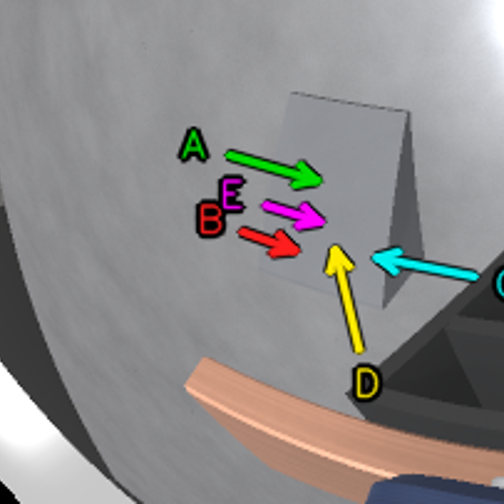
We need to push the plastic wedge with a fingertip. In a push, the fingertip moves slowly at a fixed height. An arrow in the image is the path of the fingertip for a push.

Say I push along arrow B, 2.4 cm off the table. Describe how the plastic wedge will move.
It slides, and turns counterclockwise by about 15° (seen from above).
